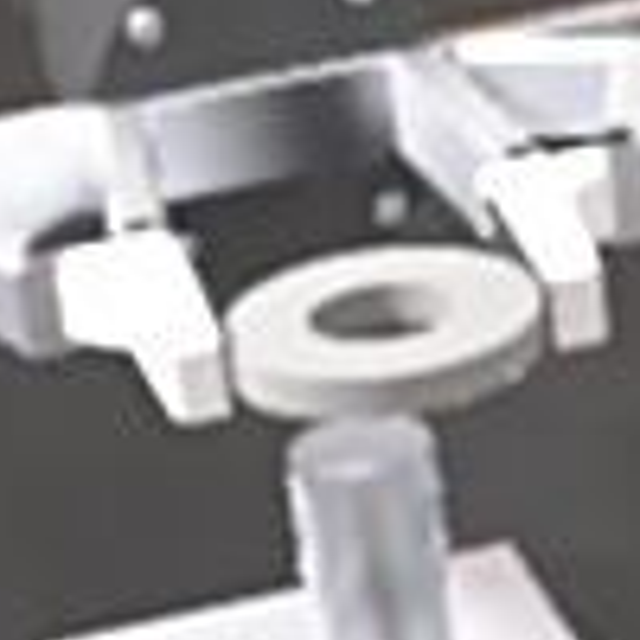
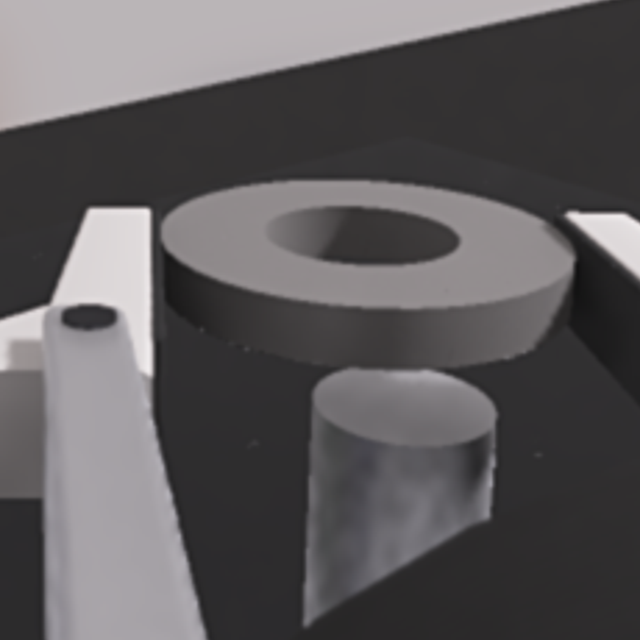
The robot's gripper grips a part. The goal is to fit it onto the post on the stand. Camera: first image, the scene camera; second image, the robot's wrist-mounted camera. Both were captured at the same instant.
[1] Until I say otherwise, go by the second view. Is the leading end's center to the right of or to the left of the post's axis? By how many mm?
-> 5.5 mm left

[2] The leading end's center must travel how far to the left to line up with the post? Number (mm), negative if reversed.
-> -5.5

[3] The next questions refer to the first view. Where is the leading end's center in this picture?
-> (386,353)

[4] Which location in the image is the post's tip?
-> (359,445)

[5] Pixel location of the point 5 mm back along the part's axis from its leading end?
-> (382,320)

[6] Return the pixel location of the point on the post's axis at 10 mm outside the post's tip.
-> (350,380)

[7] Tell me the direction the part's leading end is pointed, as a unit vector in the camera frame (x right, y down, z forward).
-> [0.14, 0.86, 0.49]

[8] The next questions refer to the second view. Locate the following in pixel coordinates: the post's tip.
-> (403,403)

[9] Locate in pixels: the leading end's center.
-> (359,287)

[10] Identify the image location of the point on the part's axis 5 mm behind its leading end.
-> (360,244)

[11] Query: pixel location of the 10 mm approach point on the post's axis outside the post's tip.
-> (407,319)

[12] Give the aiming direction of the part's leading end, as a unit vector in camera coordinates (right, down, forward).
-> [0.00, 0.98, 0.19]

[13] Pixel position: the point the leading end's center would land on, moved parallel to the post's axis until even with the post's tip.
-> (353,399)

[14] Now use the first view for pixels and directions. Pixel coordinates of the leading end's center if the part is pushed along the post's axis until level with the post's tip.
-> (397,440)
